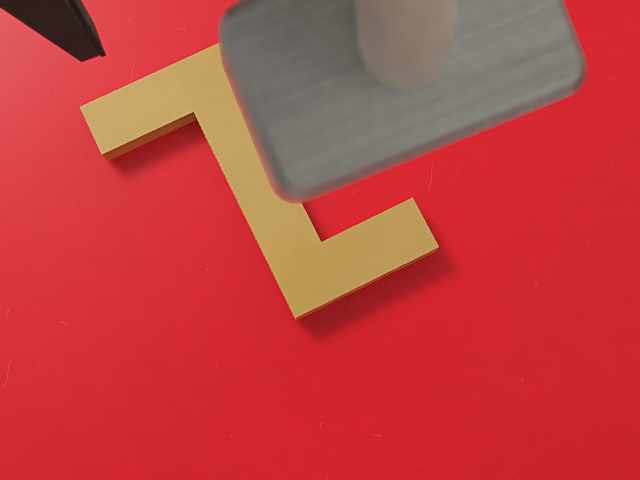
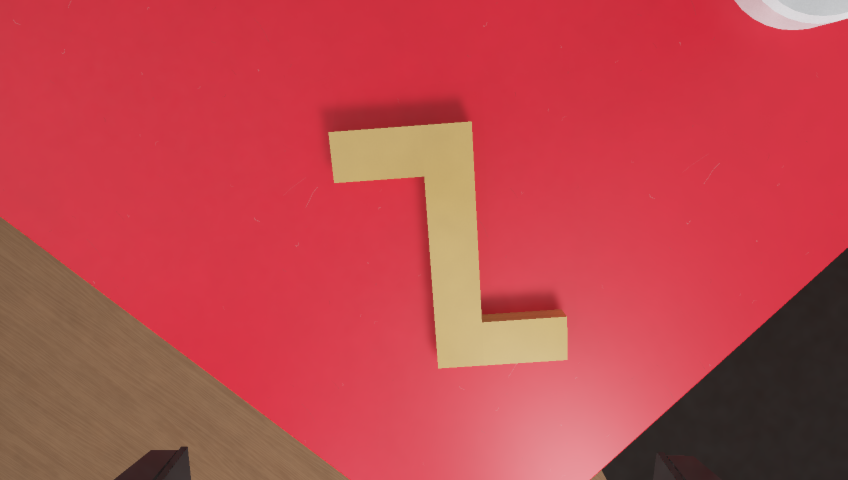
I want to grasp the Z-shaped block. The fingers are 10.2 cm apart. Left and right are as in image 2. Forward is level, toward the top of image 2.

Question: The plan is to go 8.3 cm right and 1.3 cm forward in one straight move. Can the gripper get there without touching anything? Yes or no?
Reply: Yes
